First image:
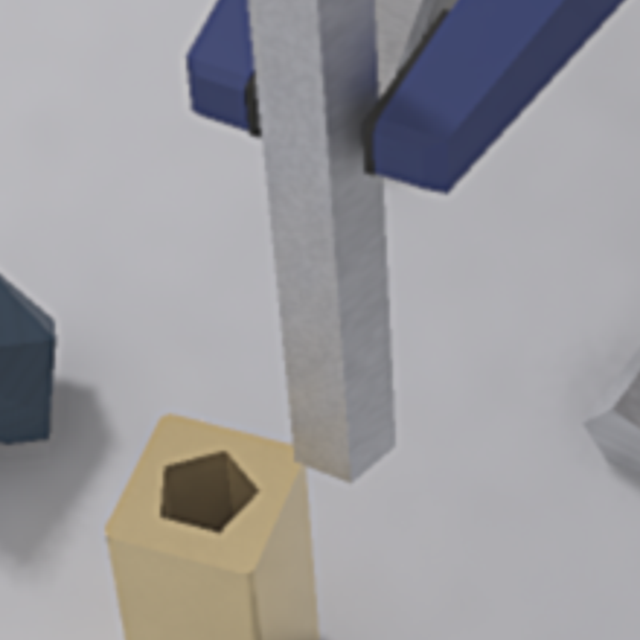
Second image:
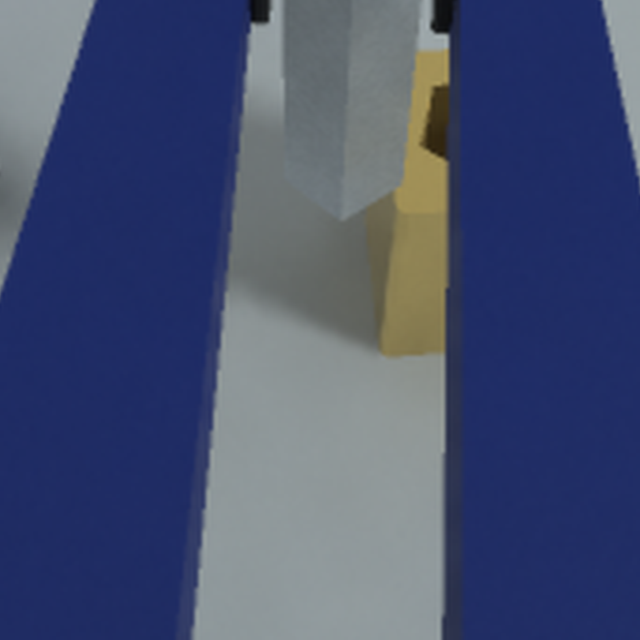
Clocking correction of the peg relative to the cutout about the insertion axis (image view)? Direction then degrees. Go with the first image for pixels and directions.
CCW 8 deg
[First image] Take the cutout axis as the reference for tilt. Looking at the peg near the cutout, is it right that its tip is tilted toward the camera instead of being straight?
No
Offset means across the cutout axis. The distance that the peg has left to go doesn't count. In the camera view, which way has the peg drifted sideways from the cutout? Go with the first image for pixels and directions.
To the right
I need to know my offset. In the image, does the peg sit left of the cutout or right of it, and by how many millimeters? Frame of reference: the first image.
Right of it, 16.1 mm
